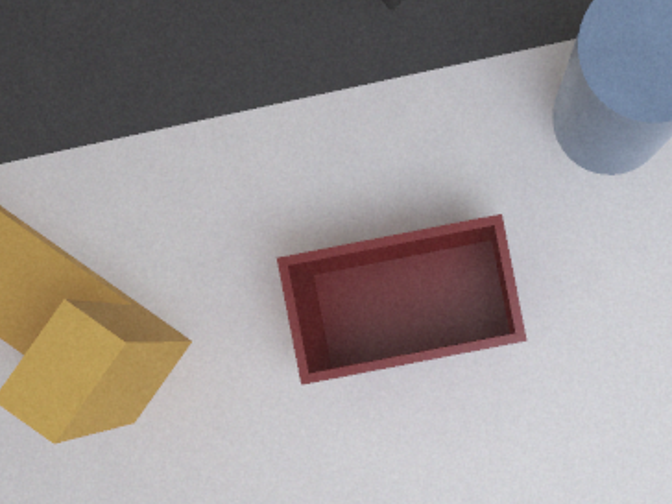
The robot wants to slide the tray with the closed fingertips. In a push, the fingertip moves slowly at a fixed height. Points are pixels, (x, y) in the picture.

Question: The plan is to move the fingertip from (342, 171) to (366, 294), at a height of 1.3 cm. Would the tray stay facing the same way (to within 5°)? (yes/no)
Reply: no
